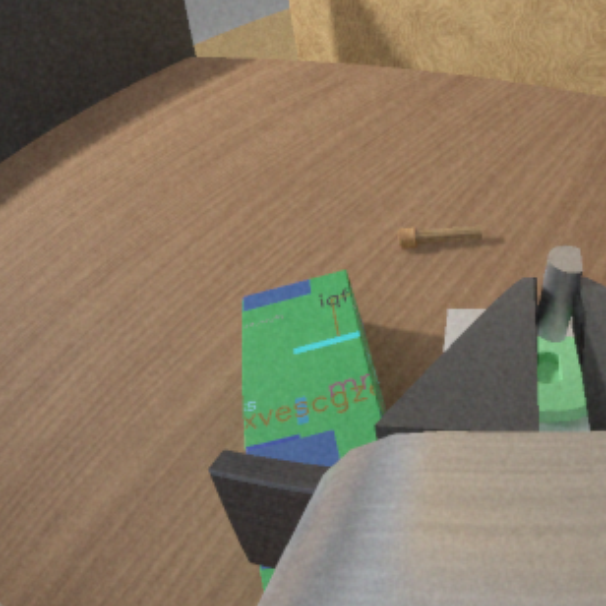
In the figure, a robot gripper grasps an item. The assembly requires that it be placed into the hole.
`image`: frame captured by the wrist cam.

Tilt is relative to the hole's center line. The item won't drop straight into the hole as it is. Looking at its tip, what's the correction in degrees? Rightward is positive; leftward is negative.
+7°
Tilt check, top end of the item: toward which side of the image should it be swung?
Left
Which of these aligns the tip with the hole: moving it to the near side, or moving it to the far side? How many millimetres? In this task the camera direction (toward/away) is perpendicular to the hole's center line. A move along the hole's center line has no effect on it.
near side, 2.8 mm
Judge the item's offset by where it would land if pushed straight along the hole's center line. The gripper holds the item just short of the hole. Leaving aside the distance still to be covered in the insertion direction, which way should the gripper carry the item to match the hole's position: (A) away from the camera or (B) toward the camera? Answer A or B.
B
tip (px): (553, 328)
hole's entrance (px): (547, 367)
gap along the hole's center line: 15.8 mm
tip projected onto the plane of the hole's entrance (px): (551, 360)
